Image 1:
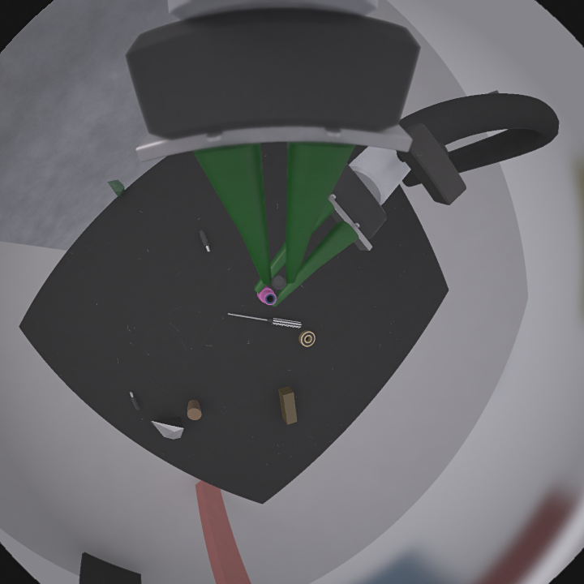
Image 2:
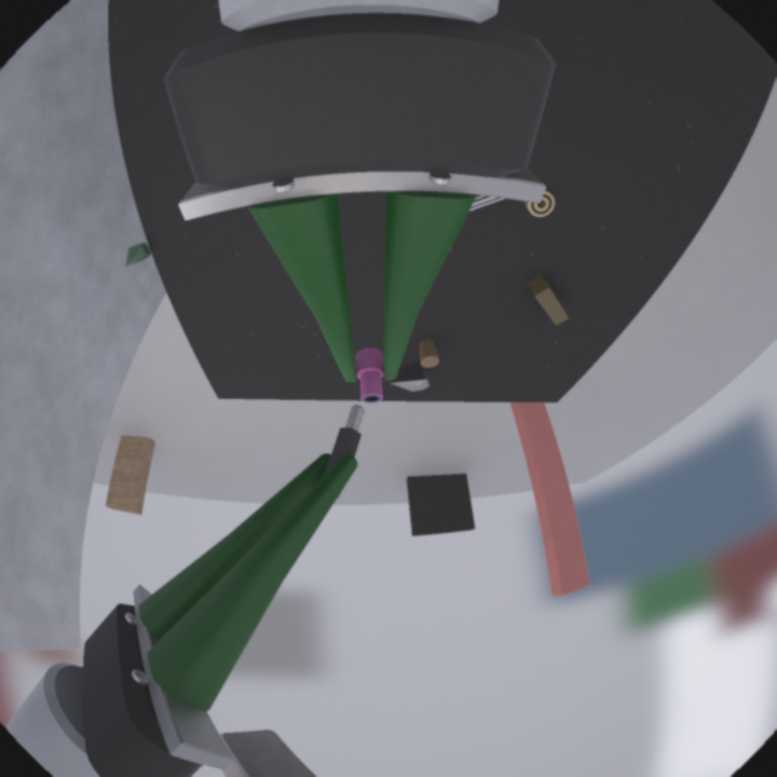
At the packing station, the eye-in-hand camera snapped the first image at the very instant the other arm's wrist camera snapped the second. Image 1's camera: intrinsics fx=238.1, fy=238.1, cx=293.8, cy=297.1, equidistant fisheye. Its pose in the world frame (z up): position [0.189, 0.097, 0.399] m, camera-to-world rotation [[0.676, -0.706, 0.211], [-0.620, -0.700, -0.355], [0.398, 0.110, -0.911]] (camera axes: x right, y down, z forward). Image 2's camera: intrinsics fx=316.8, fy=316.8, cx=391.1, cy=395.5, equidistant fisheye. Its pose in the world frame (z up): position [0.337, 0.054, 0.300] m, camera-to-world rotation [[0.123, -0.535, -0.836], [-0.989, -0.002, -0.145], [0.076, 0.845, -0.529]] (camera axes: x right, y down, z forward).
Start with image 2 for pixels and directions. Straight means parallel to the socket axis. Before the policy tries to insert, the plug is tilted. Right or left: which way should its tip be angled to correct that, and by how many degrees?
Left, 19 degrees
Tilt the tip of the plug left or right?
Left
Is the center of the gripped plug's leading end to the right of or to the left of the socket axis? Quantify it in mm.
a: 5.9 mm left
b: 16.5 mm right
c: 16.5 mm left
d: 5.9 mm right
a
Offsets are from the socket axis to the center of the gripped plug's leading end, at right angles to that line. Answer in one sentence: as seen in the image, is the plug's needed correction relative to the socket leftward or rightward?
Its needed correction is rightward.
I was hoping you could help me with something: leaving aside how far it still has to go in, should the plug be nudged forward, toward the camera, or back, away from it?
back
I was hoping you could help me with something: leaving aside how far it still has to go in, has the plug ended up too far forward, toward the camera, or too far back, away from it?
forward
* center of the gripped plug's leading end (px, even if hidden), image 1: (279,283)
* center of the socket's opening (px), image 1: (270,298)
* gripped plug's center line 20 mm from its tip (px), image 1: (278,282)
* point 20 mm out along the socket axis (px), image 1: (276,305)
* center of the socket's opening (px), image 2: (371,398)
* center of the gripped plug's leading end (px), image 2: (358,406)
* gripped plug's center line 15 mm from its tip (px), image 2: (347,441)
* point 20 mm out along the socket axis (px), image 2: (374,441)
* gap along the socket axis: 9.0 mm
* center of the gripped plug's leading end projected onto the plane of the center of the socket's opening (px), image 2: (357,387)
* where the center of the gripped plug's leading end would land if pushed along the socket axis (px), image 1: (276,281)
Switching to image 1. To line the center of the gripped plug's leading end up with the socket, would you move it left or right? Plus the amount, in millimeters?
4.8 mm left
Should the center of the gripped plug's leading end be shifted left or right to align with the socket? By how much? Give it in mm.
4.8 mm left
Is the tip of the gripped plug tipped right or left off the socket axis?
right
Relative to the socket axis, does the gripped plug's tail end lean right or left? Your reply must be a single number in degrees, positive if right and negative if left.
-15
